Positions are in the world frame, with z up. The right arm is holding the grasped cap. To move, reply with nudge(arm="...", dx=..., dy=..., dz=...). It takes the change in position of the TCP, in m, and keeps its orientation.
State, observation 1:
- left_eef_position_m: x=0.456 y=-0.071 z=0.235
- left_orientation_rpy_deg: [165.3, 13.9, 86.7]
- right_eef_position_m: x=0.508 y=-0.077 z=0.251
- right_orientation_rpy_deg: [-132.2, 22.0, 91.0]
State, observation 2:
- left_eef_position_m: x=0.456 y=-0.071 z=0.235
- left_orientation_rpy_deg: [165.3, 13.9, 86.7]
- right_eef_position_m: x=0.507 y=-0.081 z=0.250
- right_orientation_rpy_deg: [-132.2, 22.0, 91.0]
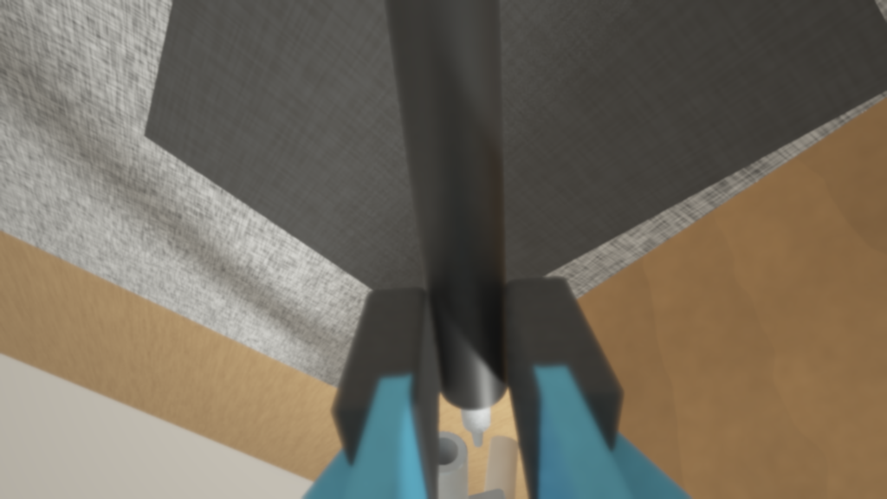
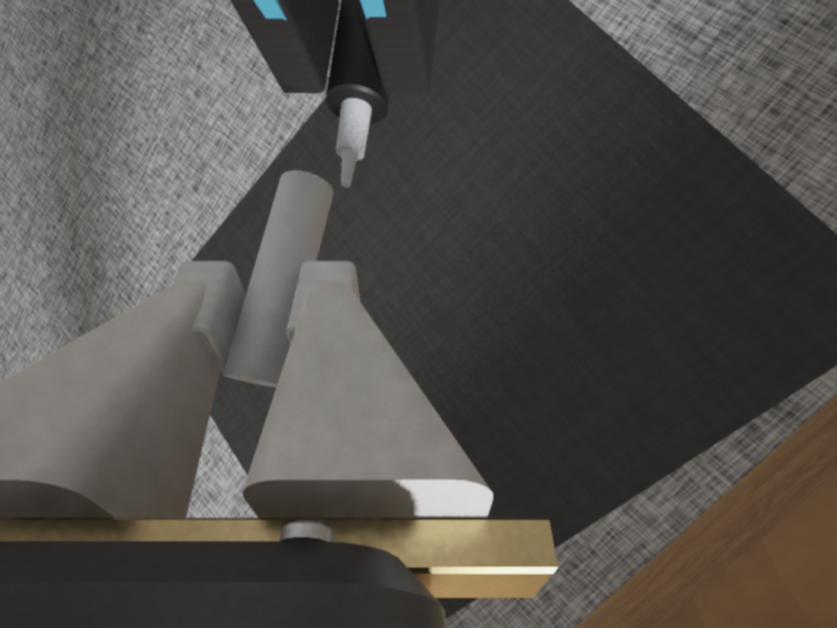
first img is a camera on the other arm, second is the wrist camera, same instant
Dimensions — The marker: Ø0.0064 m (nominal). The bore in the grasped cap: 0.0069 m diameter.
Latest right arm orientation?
[-132.2, 22.0, 91.0]
